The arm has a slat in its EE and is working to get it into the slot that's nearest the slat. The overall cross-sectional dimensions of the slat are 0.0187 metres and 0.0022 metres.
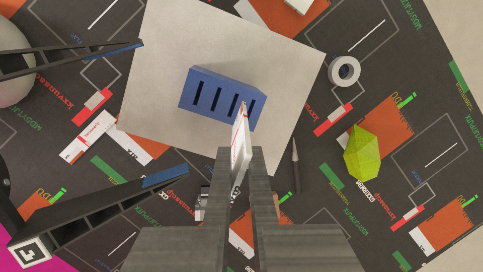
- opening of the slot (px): (233, 105)
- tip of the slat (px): (238, 115)
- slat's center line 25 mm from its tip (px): (239, 126)
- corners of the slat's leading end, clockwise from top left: (242, 100), (245, 102), (235, 128), (232, 127)
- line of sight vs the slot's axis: 12°
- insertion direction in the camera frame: [-0.10, -0.30, 0.95]
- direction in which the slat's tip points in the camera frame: [-0.01, -0.32, 0.95]
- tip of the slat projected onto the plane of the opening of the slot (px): (233, 103)
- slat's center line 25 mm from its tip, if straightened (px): (243, 125)
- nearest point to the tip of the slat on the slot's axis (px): (238, 118)
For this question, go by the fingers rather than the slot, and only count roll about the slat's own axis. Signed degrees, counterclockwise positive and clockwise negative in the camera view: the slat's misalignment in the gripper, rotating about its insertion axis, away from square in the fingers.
-21°
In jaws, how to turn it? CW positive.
-21°
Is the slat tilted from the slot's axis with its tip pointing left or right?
right
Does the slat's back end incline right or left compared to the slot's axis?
left
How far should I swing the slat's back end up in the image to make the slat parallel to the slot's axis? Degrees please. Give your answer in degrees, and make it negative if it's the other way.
+1
